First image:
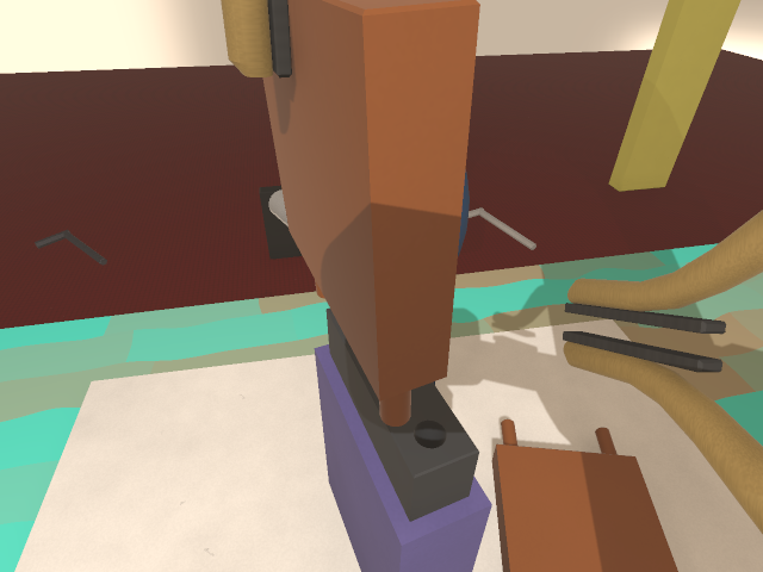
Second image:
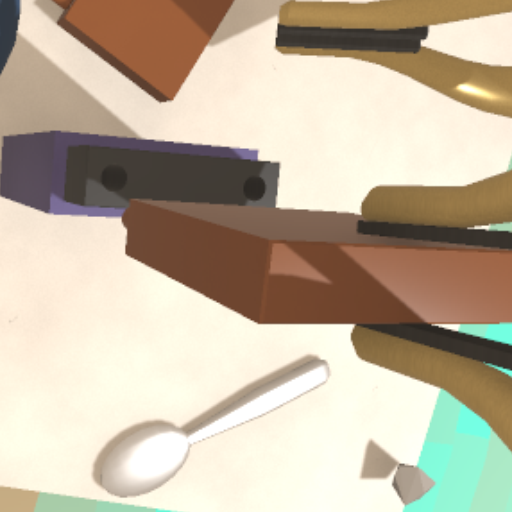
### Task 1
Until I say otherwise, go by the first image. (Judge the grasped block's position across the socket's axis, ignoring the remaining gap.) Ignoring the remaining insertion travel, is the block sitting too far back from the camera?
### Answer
No.

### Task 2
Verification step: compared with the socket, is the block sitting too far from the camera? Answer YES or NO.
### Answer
NO

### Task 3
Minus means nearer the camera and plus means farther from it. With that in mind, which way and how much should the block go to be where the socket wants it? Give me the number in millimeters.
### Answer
+4.3 mm

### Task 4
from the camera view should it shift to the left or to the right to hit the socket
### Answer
to the right

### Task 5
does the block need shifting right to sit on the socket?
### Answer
yes

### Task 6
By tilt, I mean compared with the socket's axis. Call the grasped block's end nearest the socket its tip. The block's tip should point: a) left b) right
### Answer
a

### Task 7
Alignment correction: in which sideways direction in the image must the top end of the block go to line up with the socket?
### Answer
Right

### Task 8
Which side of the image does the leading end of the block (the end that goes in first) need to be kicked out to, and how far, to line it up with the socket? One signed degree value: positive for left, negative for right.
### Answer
2°
